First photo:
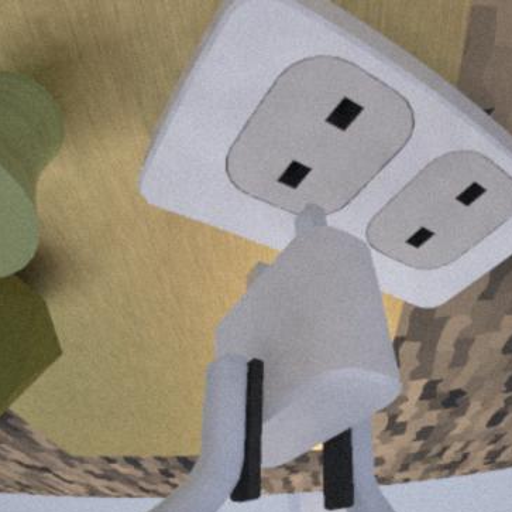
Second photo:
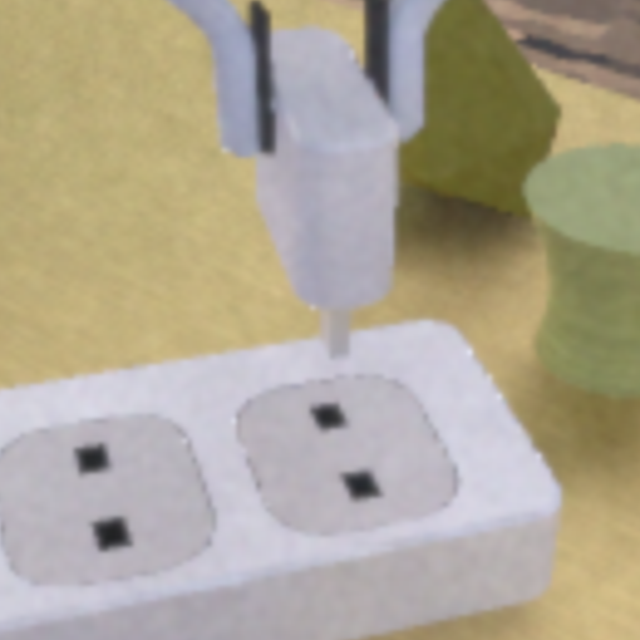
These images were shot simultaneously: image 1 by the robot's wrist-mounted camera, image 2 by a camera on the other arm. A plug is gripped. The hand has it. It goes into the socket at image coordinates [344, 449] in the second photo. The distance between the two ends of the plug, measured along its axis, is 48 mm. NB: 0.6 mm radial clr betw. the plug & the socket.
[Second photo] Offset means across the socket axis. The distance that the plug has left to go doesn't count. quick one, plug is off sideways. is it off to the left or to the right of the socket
to the left
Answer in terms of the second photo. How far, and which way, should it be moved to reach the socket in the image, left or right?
4.2 mm right
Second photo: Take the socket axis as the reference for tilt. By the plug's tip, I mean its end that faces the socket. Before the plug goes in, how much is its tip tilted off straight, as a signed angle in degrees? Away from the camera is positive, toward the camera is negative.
+2.4°
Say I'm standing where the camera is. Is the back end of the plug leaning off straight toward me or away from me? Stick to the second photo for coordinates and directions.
Toward
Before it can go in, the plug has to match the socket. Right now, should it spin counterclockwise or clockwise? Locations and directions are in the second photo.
counterclockwise
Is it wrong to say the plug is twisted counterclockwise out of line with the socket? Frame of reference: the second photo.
Yes
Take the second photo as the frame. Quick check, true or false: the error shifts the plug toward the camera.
False
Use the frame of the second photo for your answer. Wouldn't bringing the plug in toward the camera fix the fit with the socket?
Yes
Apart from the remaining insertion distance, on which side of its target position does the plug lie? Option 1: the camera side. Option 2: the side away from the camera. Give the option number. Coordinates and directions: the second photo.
2
